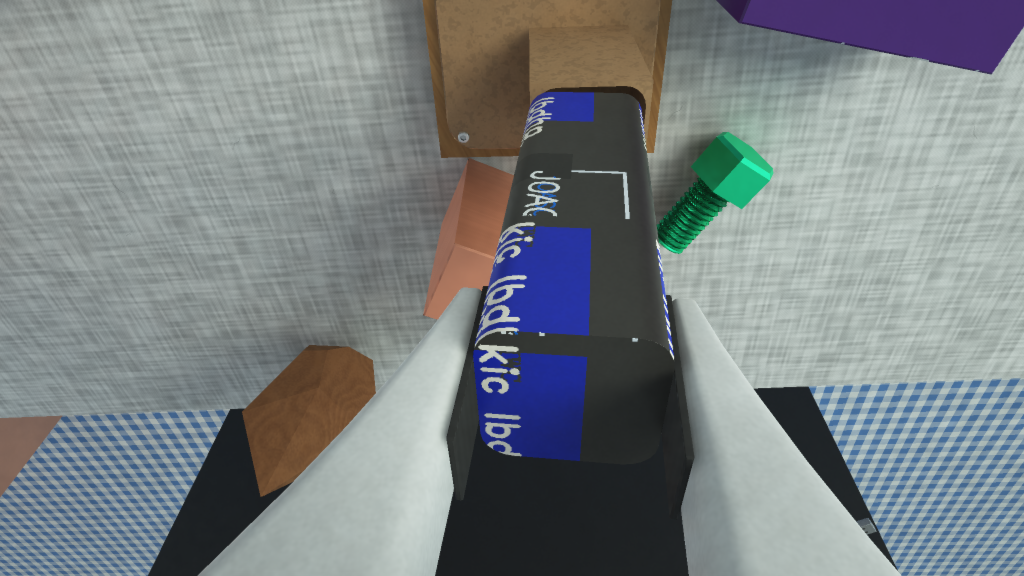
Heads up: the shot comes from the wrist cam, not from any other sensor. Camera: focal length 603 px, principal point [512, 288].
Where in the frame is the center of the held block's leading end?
[583, 145]
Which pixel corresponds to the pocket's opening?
[588, 139]
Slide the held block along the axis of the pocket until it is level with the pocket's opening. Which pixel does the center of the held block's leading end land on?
[580, 131]
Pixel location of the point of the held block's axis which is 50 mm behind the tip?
[577, 260]
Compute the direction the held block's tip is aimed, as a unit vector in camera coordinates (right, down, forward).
[0.11, -0.63, 0.77]
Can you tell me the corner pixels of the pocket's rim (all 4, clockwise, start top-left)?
[534, 88], [648, 85], [637, 186], [535, 188]
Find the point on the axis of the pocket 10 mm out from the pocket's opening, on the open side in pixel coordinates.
[591, 156]
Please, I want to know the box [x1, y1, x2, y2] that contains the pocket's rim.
[534, 85, 648, 188]
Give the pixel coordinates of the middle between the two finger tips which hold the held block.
[574, 321]
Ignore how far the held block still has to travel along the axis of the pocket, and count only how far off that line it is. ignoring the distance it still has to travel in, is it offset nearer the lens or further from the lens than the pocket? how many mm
nearer the lens, 3 mm
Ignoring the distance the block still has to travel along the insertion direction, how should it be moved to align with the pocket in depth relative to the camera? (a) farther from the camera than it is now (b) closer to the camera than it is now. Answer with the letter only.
a
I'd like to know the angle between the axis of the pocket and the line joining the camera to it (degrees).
25 deg
